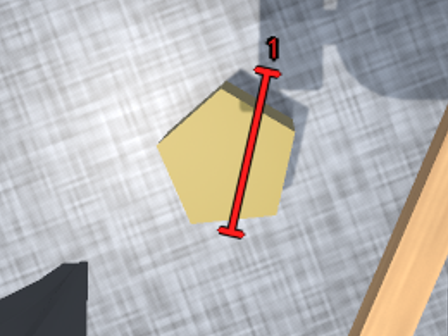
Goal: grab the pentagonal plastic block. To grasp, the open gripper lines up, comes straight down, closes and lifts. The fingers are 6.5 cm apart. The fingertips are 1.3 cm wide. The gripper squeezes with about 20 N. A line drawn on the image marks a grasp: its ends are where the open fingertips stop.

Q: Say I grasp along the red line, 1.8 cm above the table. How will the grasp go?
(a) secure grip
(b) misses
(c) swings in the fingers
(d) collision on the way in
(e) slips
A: a
